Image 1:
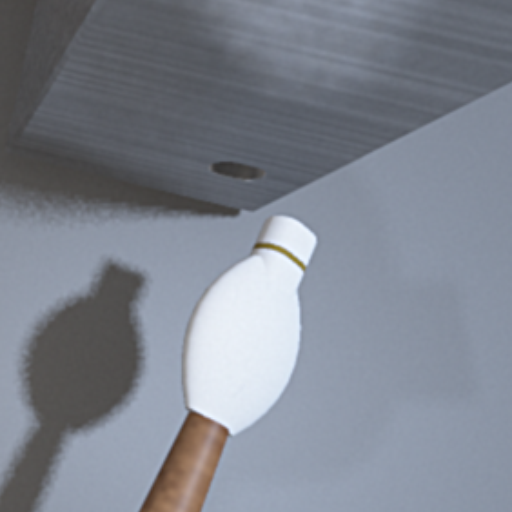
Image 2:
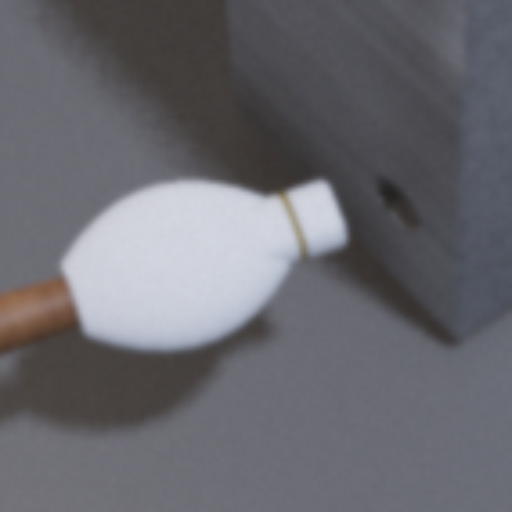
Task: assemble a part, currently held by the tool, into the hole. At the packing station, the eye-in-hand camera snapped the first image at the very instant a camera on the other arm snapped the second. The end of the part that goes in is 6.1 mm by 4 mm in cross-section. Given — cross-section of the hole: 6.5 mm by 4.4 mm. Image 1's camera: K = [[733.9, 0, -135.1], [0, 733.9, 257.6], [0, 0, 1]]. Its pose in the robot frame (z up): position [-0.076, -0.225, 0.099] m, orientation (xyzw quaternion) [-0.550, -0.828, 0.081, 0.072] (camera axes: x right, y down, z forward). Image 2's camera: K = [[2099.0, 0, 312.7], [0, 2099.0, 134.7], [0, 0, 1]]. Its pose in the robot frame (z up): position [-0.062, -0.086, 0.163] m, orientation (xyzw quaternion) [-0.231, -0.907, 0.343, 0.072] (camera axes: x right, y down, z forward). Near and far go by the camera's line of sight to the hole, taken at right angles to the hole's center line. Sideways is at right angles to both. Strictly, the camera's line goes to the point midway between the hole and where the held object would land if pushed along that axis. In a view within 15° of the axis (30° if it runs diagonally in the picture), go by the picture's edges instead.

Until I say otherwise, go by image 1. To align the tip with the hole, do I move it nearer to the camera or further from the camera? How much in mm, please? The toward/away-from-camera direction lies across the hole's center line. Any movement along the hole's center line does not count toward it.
further, 6 mm
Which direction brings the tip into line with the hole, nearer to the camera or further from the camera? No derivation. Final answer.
further
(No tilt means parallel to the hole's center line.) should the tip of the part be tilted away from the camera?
no
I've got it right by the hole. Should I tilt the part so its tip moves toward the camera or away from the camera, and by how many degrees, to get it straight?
Tip toward the camera, 7°
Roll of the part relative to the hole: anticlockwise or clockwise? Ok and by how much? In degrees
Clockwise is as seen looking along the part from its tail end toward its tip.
clockwise, 22°
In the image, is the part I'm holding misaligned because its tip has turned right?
Yes
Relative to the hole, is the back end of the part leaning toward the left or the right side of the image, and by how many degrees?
Toward the left side, 13 degrees
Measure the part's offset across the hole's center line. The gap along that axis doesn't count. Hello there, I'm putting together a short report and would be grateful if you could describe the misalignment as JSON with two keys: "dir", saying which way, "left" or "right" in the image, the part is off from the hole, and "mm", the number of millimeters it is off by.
{"dir": "right", "mm": 6}
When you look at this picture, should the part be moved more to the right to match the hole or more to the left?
left
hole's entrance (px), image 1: (237, 171)
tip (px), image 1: (291, 229)
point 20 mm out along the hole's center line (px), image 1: (215, 327)
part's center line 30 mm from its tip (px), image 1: (183, 480)
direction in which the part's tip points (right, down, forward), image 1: [0.48, -0.85, 0.20]
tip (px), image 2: (333, 213)
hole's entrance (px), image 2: (397, 204)
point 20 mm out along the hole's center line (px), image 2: (218, 313)
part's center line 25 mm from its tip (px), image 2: (55, 306)
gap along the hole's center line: 9 mm
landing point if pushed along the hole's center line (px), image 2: (417, 162)
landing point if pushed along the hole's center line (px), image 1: (300, 152)
